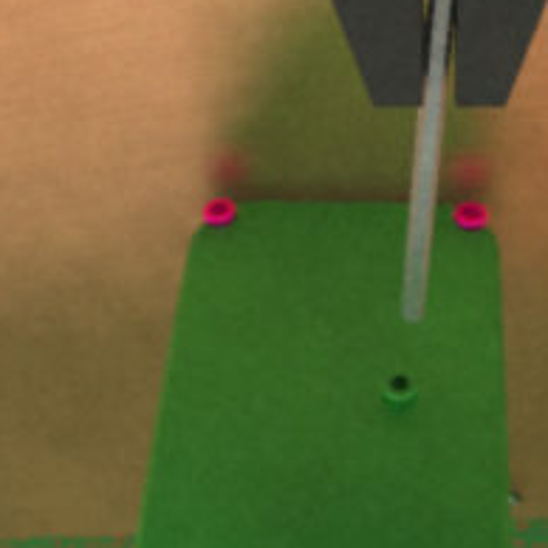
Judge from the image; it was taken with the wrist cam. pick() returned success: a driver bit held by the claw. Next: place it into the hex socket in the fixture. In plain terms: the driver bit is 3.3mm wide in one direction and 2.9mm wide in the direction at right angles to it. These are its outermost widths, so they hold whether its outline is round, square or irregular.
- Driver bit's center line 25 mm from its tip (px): (423, 196)

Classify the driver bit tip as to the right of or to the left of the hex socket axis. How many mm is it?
2 mm right

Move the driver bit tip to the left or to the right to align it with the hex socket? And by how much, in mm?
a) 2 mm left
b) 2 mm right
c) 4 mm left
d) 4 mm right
a
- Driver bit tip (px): (412, 315)
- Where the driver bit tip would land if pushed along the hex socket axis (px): (411, 369)

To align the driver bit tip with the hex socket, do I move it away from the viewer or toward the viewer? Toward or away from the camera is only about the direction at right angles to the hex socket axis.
Toward

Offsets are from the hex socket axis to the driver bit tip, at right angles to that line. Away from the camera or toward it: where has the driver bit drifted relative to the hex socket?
Away from it
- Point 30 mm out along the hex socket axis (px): (400, 259)

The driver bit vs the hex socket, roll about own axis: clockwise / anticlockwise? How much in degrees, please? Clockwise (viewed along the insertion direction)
Can't tell exactly from this view: probably between 4 deg clockwise and 35 deg anticlockwise. I'd look again from closer, or from another side.

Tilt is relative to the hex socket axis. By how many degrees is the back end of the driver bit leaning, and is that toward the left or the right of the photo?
3°, toward the right.
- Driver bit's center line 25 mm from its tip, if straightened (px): (414, 199)
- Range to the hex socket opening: 17.3 cm
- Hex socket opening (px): (400, 383)
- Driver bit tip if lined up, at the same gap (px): (400, 329)
